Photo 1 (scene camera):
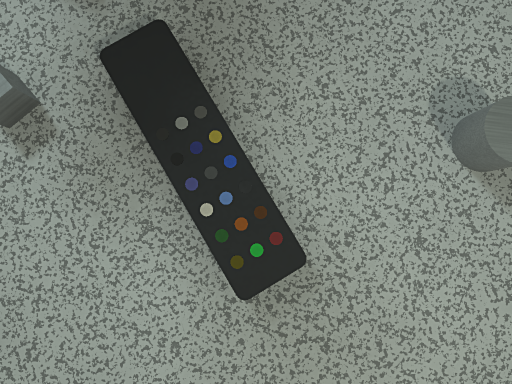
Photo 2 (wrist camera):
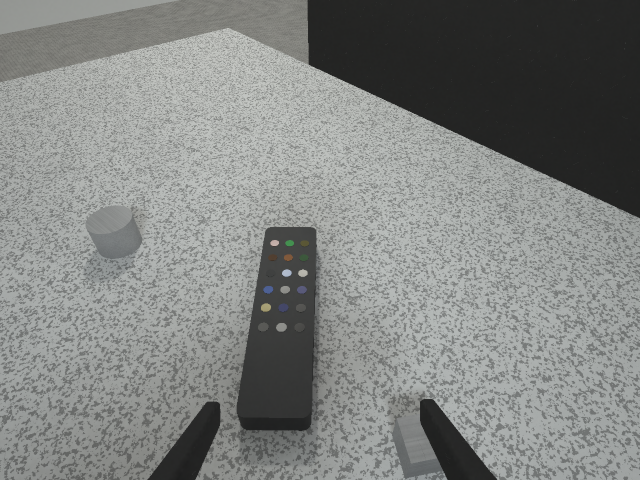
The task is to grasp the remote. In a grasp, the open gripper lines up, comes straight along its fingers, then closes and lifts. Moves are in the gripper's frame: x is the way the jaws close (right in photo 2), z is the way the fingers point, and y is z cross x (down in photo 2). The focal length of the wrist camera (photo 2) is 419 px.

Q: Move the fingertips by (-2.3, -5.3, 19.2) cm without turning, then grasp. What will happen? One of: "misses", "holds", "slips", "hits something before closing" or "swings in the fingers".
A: holds

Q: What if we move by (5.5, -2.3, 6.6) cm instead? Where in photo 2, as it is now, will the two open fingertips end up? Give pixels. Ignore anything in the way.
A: (350, 311) and (492, 310)

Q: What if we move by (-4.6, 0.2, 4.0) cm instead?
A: (142, 379) and (302, 377)
